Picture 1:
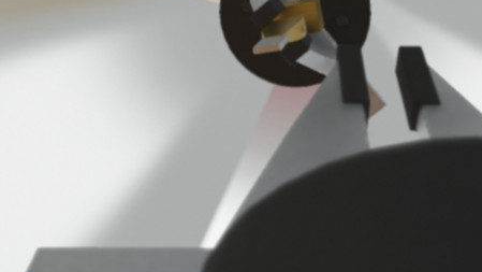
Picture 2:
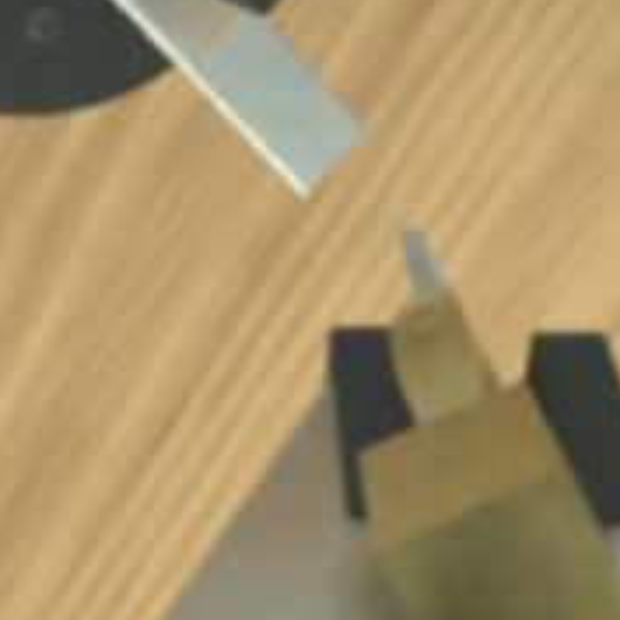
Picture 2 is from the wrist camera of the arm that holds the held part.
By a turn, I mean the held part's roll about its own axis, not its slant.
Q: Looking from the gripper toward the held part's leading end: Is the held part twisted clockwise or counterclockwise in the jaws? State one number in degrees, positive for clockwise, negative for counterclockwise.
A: -29

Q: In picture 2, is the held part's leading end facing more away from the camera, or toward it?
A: away

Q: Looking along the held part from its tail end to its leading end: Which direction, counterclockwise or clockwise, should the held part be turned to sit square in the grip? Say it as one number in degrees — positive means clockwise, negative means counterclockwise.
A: 29

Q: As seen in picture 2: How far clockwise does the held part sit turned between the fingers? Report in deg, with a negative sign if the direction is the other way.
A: -29
